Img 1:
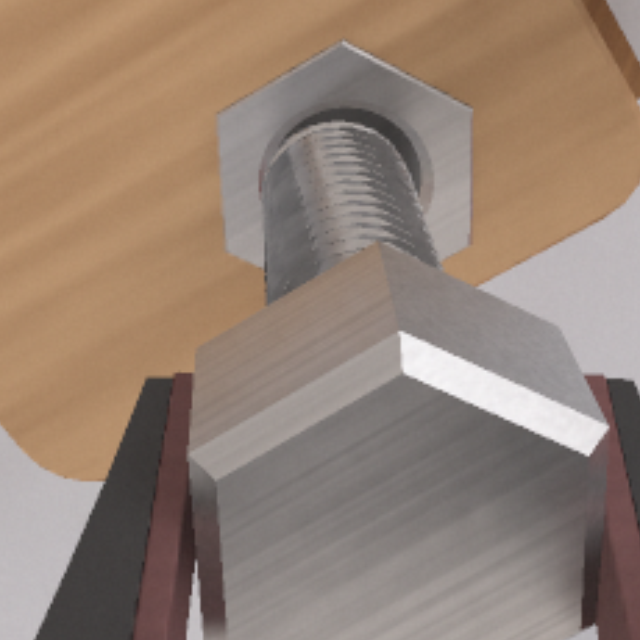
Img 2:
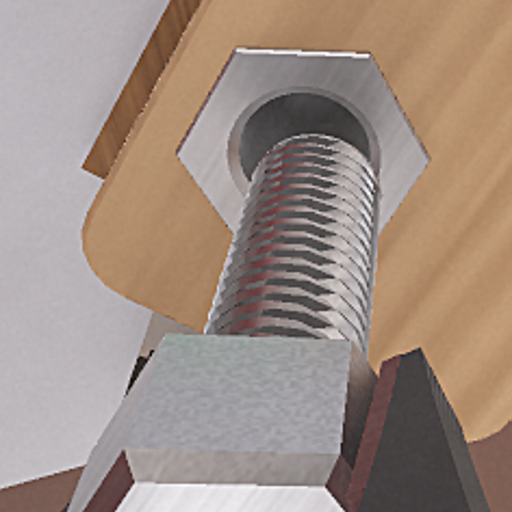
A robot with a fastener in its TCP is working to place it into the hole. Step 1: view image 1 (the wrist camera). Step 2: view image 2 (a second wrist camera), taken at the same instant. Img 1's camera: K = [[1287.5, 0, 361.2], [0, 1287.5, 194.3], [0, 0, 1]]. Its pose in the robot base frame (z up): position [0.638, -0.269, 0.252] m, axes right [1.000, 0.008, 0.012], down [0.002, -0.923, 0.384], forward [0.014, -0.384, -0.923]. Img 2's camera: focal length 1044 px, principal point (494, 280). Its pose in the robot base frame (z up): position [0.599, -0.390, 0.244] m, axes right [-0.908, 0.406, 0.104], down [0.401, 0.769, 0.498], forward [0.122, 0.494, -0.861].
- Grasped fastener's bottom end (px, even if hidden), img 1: (336, 190)
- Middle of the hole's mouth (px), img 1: (346, 183)
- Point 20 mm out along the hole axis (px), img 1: (346, 244)
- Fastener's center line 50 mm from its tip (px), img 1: (371, 376)
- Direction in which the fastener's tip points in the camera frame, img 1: [-0.08, -0.36, 0.93]
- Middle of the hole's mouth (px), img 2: (304, 158)
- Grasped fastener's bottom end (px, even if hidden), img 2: (317, 189)
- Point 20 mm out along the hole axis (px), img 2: (297, 213)
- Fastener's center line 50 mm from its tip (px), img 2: (277, 397)
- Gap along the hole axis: 8.4 mm
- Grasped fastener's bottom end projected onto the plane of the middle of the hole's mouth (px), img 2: (319, 167)
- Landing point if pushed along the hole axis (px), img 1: (336, 166)
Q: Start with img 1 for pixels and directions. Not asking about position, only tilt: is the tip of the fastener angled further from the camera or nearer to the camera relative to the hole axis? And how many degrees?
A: Further, 2 deg
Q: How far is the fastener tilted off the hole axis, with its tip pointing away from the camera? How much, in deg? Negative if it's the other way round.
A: +2
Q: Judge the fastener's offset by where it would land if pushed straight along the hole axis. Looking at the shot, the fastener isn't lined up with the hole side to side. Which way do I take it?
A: Right
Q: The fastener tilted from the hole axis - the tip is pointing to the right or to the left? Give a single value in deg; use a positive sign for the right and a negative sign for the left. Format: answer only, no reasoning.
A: -4
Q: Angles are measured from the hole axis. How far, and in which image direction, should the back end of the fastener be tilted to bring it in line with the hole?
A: 4° to the left
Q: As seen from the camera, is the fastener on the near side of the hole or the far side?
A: near
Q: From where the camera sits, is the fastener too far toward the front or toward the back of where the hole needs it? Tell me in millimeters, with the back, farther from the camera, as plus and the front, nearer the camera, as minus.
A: -2.4 mm
